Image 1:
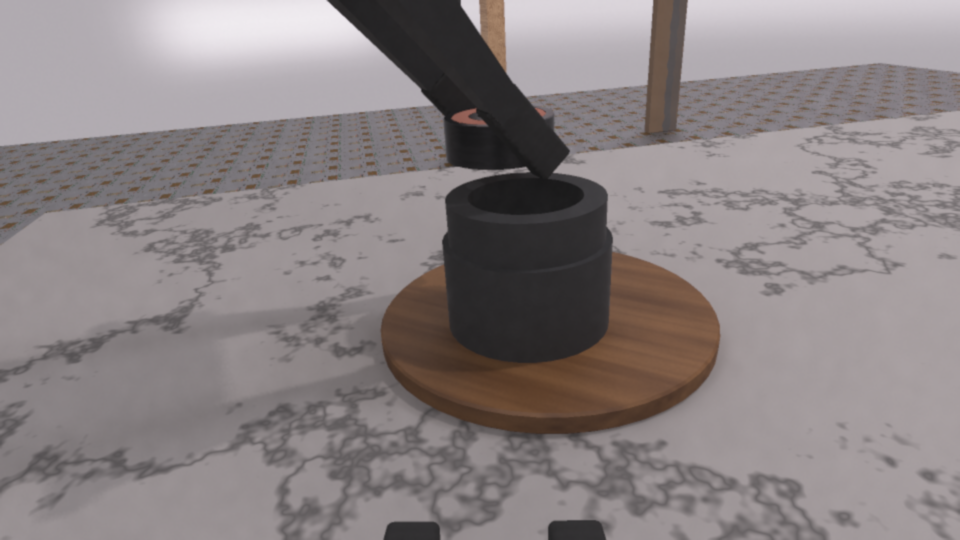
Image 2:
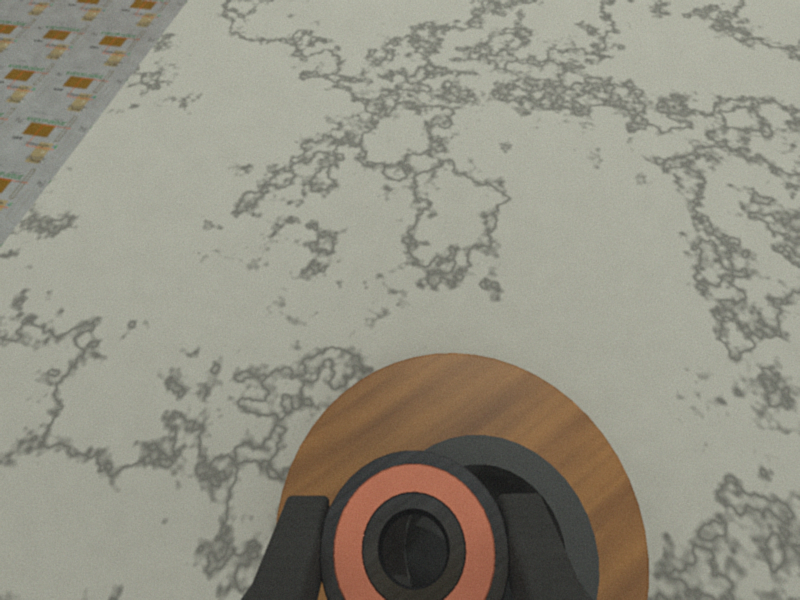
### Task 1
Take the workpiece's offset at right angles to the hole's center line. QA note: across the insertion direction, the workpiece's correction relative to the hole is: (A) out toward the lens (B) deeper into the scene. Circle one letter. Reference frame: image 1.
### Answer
A
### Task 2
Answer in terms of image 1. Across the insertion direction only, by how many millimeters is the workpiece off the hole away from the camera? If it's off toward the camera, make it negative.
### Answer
+13.0 mm
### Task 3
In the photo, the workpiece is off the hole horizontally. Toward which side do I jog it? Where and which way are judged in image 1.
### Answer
The right side
